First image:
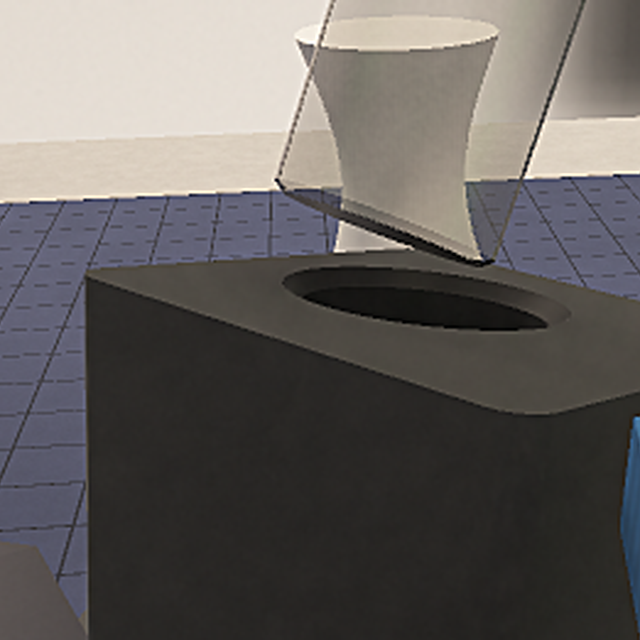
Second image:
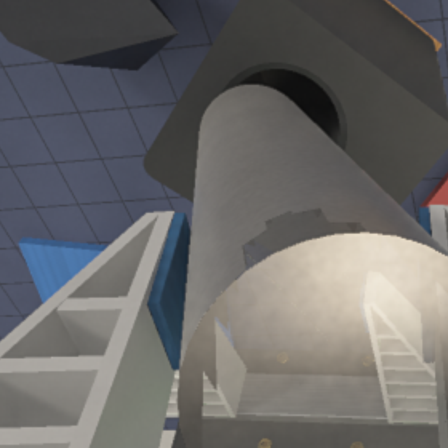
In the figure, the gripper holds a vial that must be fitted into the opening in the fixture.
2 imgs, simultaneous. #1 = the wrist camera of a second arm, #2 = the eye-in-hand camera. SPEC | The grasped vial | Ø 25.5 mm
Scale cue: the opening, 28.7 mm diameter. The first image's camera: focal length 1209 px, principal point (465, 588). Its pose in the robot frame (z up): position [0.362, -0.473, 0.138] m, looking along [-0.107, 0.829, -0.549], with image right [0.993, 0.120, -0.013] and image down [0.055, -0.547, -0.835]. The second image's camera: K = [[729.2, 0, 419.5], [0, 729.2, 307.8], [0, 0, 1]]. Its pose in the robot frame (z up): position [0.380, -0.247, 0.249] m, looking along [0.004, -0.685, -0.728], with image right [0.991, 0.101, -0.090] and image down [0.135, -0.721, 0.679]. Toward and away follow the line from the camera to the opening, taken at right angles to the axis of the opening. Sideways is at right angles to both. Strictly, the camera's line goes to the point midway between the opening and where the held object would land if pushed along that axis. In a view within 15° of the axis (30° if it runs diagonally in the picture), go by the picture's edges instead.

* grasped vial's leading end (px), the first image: (383, 230)
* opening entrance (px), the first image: (428, 295)
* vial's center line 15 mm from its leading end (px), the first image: (428, 94)
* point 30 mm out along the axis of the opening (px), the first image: (458, 2)
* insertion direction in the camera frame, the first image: [-0.12, 0.91, 0.40]
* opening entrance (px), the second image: (281, 129)
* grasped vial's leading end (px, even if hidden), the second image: (254, 139)
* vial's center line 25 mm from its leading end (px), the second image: (261, 156)
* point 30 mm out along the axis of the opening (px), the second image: (264, 178)
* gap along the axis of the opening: 6.5 mm
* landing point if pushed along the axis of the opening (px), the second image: (258, 130)
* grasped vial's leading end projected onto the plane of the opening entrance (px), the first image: (378, 289)
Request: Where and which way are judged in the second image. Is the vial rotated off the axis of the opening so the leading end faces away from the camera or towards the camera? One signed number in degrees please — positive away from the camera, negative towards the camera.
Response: 16
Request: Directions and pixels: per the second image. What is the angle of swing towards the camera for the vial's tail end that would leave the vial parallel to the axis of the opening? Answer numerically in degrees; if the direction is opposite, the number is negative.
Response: -16
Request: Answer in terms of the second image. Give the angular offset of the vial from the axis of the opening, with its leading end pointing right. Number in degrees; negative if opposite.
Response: -7
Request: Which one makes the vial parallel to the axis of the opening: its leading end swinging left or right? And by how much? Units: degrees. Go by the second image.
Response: 7 degrees right
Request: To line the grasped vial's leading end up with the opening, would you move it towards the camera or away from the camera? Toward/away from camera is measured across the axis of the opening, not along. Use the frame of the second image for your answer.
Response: towards
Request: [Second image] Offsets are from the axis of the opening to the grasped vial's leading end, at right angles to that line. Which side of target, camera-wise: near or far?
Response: Far.
